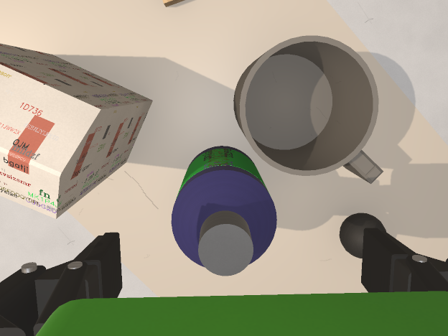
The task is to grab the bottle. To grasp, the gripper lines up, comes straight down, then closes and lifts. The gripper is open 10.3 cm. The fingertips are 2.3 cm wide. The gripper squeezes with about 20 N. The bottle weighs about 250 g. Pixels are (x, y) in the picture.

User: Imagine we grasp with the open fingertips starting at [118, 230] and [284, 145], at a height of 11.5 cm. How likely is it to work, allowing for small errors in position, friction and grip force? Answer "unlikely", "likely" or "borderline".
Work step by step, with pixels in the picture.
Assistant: Way in: clear.
Between the pads: nothing. They close 0.5 cm to the side of it.
Answer: unlikely
